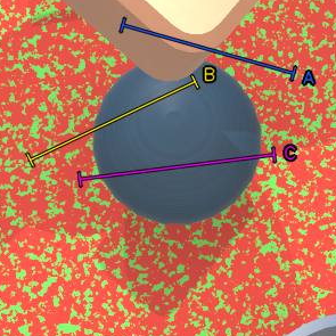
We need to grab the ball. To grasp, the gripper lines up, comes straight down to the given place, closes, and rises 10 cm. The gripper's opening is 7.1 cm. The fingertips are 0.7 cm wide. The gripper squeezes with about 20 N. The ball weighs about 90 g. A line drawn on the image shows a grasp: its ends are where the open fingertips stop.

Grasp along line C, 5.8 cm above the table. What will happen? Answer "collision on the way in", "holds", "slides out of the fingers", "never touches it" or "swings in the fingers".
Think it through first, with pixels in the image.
Open fingertips: (79, 179) and (274, 154)
Way in: clear.
The fingers overlap it by 0.6 cm from their tips.
They meet a corner or a slope.
That's too steep for friction to hold.
Answer: slides out of the fingers
